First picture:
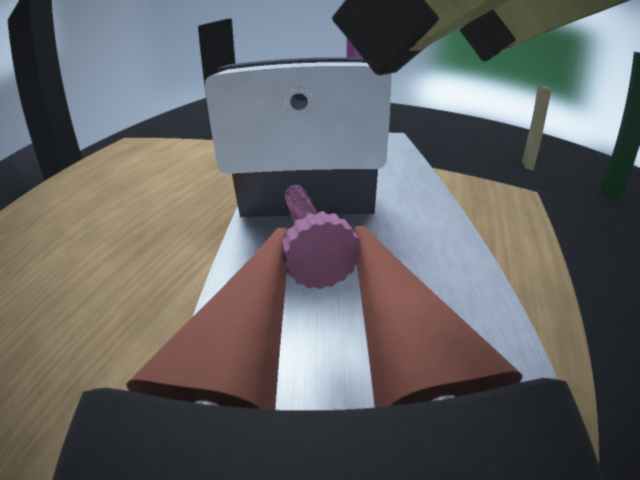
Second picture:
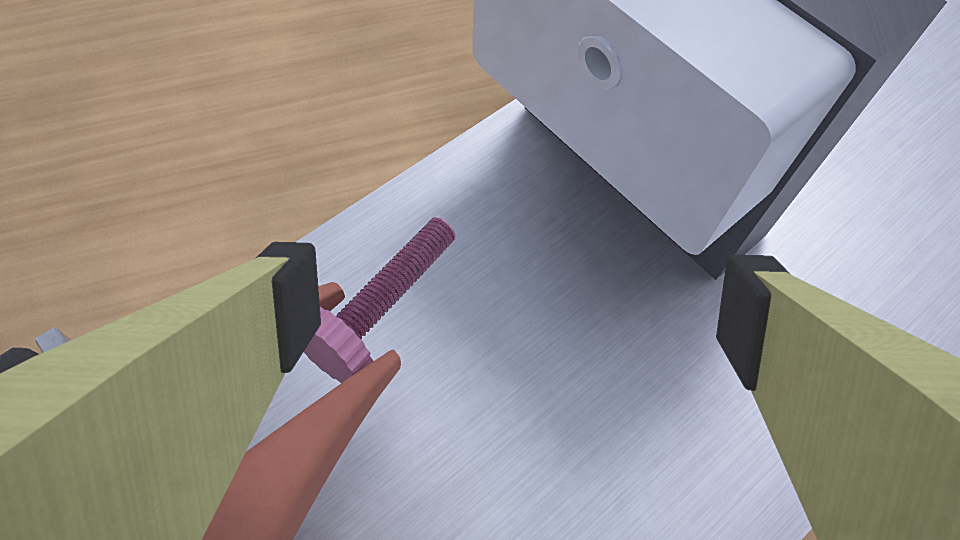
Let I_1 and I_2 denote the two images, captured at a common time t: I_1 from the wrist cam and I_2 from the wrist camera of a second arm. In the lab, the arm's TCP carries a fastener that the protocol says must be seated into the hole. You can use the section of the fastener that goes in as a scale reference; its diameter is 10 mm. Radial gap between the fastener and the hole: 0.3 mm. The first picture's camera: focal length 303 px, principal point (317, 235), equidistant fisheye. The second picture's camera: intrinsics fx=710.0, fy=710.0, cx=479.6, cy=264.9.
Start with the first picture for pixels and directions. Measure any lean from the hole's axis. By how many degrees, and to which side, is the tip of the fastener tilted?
11° to the left
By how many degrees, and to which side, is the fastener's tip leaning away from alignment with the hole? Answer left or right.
11 degrees, left
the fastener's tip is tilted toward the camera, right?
no
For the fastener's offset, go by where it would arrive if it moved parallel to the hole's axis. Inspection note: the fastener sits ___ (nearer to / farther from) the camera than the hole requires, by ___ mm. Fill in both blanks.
Farther from, 30.6 mm
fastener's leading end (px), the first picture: (295, 194)
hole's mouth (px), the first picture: (298, 101)
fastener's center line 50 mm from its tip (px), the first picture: (320, 251)
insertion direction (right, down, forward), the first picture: [0.00, -0.59, 0.81]
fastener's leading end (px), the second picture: (443, 229)
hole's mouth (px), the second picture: (597, 63)
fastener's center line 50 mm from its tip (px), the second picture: (331, 345)
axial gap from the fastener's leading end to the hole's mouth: 0.0586 m
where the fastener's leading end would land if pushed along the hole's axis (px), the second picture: (580, 130)
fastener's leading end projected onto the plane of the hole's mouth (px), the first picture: (300, 150)
